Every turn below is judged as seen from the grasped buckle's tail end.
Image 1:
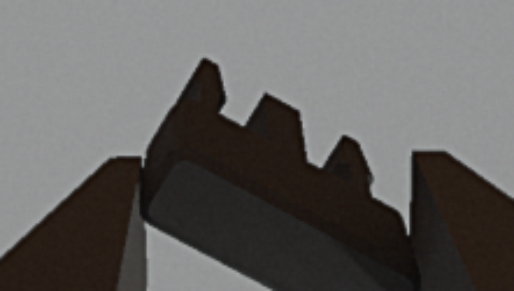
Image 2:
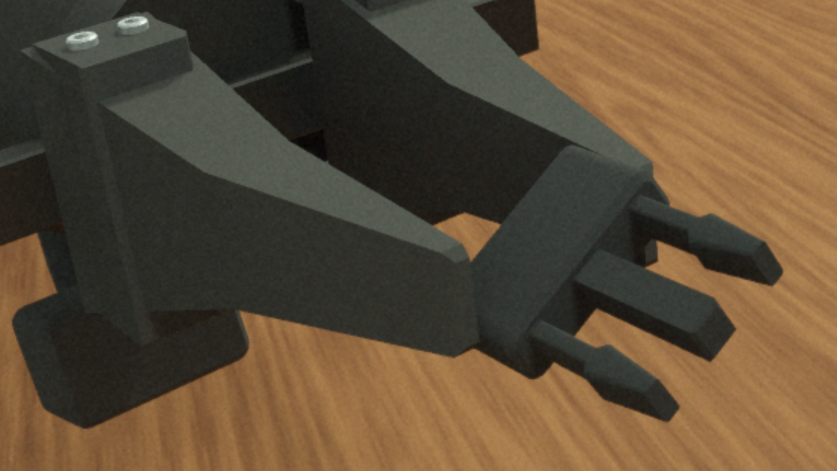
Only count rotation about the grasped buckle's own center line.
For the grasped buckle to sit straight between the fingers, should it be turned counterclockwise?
yes
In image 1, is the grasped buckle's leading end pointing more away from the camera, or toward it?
away
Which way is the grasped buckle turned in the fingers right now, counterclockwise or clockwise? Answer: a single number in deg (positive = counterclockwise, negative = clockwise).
-31.3
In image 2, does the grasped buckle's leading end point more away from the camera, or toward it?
toward
